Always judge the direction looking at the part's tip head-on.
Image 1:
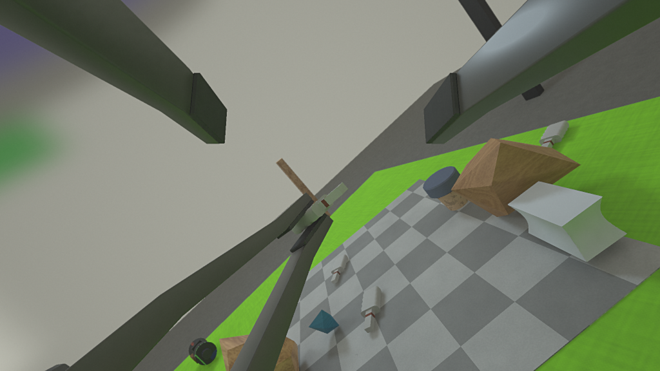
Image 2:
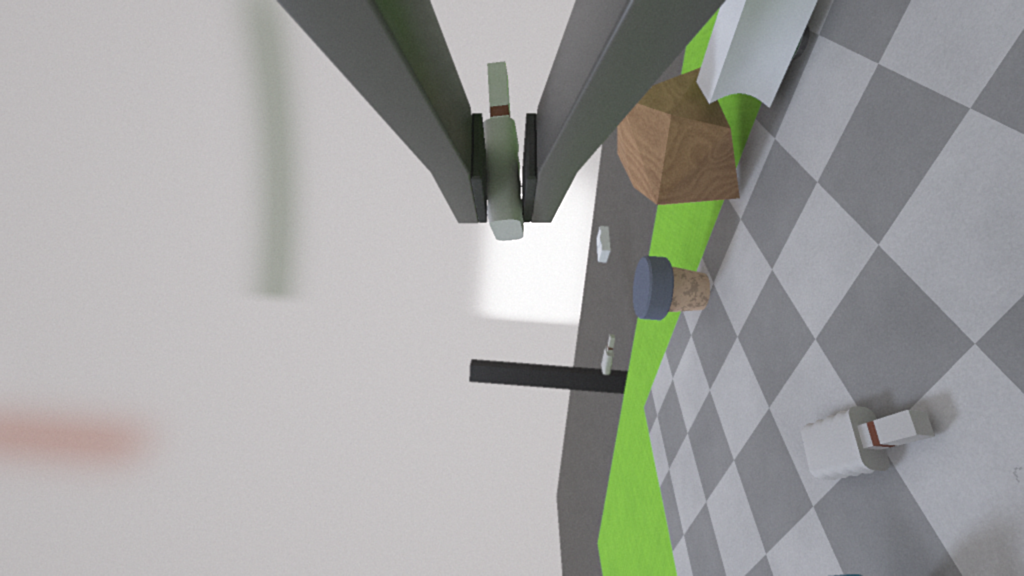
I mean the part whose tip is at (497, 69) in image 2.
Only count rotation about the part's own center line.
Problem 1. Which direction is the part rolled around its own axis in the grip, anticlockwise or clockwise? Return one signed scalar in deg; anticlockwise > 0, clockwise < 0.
-6

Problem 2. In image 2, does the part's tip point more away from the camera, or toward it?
away
